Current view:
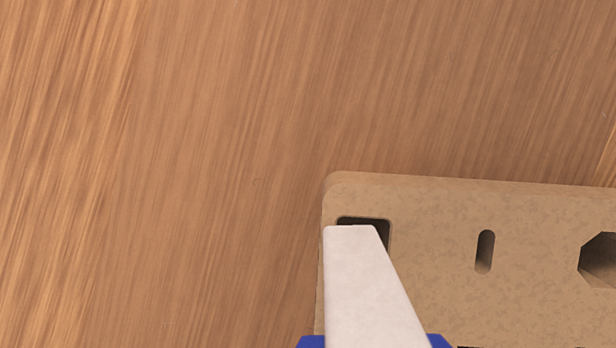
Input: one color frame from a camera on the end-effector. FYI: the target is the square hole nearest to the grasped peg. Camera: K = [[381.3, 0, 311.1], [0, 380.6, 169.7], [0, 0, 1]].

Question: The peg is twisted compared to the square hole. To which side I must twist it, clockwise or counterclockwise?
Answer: Clockwise
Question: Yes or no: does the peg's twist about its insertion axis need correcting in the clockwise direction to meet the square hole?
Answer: Yes
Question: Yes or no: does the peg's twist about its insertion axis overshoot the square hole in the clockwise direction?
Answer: No
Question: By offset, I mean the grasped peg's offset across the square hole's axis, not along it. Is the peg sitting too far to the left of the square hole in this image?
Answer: Yes
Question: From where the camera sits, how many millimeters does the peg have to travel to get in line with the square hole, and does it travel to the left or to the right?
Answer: 5.4 mm, to the right
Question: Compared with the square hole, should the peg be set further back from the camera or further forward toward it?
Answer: Further forward
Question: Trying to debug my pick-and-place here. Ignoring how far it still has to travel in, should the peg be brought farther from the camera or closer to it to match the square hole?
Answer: Closer
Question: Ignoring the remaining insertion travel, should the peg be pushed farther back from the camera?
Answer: No.
